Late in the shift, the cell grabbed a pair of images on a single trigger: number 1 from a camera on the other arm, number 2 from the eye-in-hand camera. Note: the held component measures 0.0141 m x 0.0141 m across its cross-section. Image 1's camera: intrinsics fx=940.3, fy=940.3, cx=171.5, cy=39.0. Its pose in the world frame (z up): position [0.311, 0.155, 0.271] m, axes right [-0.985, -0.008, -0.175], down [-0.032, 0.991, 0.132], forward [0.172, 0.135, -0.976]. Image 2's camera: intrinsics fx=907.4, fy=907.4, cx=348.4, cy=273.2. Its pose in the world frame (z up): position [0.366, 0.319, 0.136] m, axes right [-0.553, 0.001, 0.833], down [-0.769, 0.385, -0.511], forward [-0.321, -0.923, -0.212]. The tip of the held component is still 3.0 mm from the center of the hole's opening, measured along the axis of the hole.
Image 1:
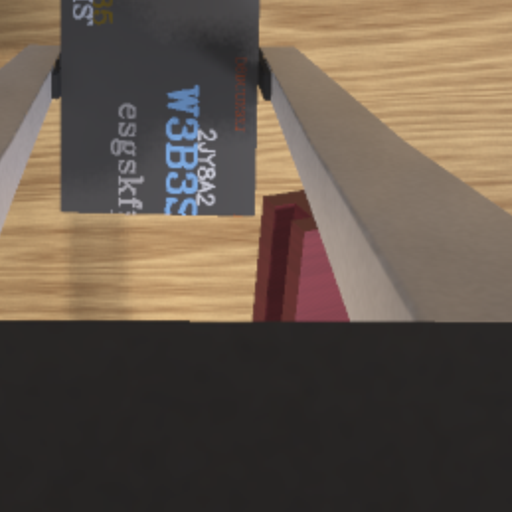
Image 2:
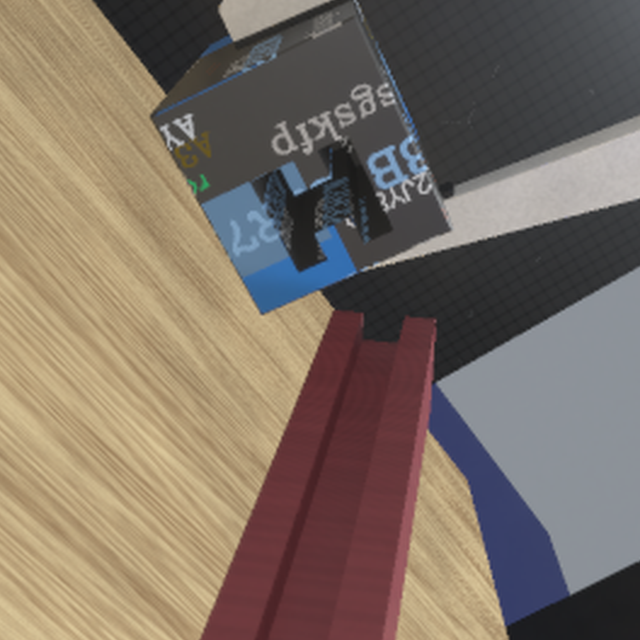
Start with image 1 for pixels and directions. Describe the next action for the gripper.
Swing the held component's back end 3° right and 10° closer to the camera, pivoting on its tip. Turn it 26° counterclockwise, as seen from its back end. Shift the held component 22.7 mm left and 3.3 mm closer to the camera. Then guide it straight in.
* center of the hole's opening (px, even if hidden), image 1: (188, 191)
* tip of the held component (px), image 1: (317, 207)
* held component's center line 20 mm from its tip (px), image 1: (306, 305)
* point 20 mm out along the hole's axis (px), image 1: (187, 300)
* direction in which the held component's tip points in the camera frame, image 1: [0.05, -0.96, -0.29]
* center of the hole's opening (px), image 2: (322, 206)
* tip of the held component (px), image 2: (382, 360)
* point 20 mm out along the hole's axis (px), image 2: (321, 260)
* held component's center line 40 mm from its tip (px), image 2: (331, 555)
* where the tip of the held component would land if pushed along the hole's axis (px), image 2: (381, 350)
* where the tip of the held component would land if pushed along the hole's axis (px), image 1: (317, 191)
